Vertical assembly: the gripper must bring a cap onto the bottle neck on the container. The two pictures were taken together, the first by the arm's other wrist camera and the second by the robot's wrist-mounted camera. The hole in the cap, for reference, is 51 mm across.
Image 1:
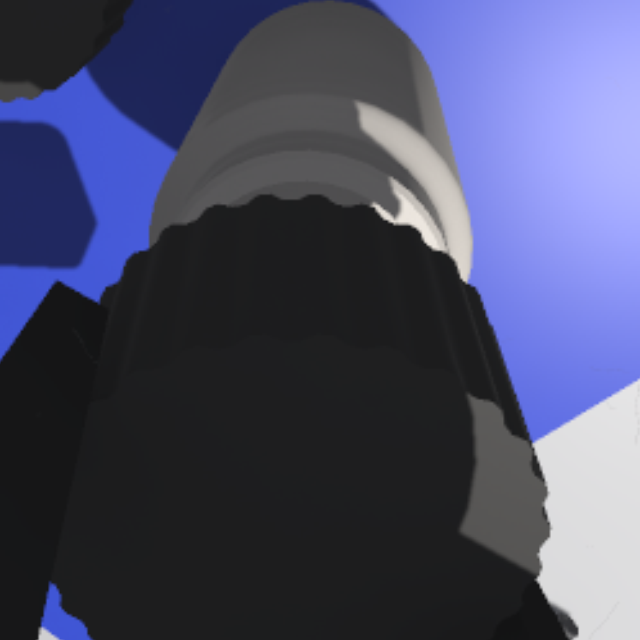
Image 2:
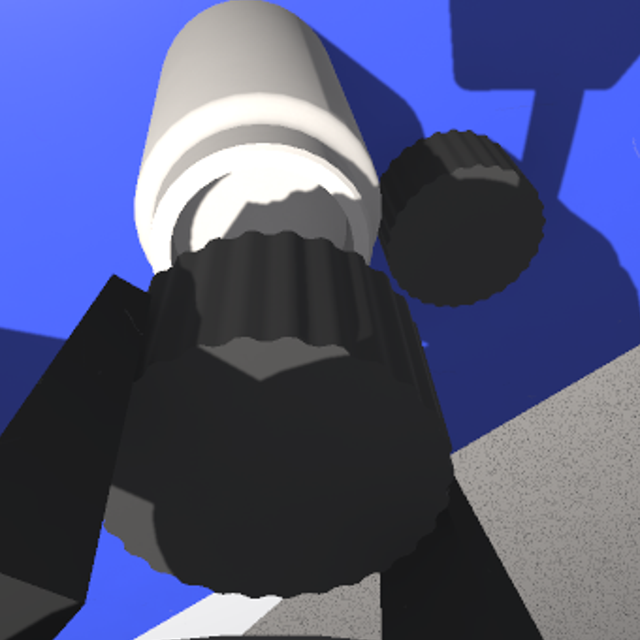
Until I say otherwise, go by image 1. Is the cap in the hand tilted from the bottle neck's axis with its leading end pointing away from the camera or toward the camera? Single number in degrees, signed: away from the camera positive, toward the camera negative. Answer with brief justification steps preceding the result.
Leading end at (290, 388)
30 mm back along its center line: (291, 542)
If it were straight, that would be at (272, 530)
The difference has a component of 10.7 px away from the camera
At about 6.85 px/mm, that's 10.7 / 6.85 = 1.6 mm
Its back end leans asin(1.6 / 30) = 3° that way, so its leading end points toward the camera
=> -3
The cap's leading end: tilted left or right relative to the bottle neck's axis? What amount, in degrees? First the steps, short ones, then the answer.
Leading end at (290, 388)
30 mm back along its center line: (291, 542)
If it were straight, that would be at (272, 530)
The difference has a component of 20.0 px right
At about 9.07 px/mm, that's 20.0 / 9.07 = 2.2 mm
Its back end leans asin(2.2 / 30) = 4° that way, so its leading end points left
=> left, 4 degrees
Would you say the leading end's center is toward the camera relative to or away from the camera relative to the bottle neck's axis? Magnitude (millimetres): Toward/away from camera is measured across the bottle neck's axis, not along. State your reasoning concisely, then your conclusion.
Image 1: leading end at (290, 388), bottle neck at (304, 299)
Image 2: leading end at (271, 368), bottle neck at (262, 256)
Let g be the gap along the axis, d the offset away from image 1's camera, and s the offset to the right in image 1
s ≈ -0.4 mm
In image 1 it looks 12.1 mm out along the axis: 0.44 g + 0.9 d = 12.1
In image 2 it looks 20.8 mm out along the axis: 0.5 g - 0.85 d - 0.14 s = 20.8
Solving: g = 35.1 mm, d = -3.7 mm
=> toward, 3.7 mm
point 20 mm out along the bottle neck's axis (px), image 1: (297, 357)
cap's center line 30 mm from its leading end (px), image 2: (269, 482)
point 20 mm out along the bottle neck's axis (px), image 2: (267, 306)
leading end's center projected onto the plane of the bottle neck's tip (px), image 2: (263, 270)
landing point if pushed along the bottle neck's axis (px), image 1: (304, 279)
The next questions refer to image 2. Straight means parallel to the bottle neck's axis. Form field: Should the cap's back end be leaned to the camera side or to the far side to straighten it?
The back end should be leaned 4° to the far side.
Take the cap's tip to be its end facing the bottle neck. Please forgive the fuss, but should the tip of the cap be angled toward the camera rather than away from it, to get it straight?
Yes
